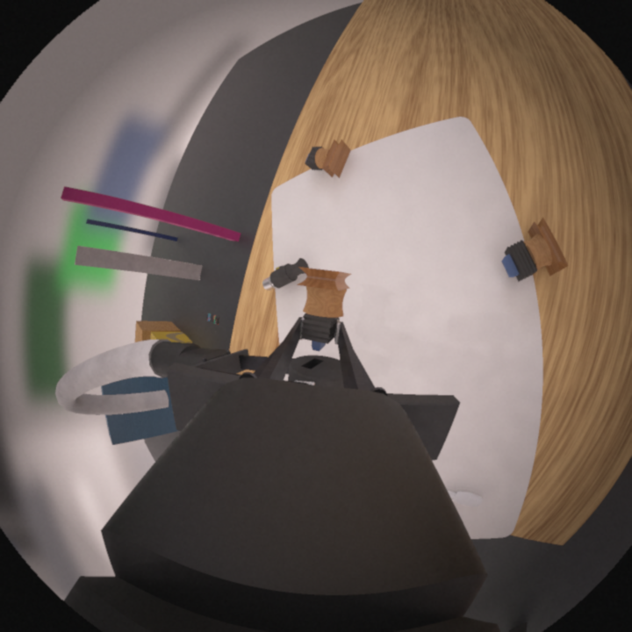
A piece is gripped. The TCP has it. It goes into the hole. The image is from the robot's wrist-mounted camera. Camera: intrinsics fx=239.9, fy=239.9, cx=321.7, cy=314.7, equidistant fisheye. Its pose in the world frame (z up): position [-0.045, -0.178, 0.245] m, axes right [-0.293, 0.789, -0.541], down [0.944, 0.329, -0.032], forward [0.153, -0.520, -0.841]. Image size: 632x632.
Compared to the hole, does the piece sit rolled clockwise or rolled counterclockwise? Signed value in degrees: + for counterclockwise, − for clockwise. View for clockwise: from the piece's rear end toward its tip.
10
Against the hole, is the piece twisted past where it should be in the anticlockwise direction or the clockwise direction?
anticlockwise
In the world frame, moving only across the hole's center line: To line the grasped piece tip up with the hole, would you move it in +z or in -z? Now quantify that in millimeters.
+z, 7.1 mm
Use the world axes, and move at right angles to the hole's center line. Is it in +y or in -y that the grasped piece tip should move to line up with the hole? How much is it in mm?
+y, 0.7 mm
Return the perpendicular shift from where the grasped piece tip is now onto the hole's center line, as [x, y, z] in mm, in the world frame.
[0.7, 0.7, 7.1]
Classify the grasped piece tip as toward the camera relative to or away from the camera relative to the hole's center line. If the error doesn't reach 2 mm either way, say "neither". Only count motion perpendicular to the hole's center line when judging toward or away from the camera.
Away
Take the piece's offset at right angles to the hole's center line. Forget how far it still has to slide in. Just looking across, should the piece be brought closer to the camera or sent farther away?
closer
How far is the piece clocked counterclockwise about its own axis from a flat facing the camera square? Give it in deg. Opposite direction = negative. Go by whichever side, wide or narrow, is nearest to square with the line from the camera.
-14
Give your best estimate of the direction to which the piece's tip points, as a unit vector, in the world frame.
[0.98, 0.14, -0.12]
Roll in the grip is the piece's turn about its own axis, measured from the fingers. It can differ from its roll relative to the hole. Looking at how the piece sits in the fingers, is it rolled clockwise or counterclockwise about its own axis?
Clockwise
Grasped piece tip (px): (319, 347)
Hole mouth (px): (312, 363)
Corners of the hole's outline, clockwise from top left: (300, 366), (314, 358), (324, 360), (310, 369)
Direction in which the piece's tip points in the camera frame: [-0.12, 0.98, 0.18]
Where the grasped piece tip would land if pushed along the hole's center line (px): (317, 360)
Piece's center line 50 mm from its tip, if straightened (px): (326, 283)
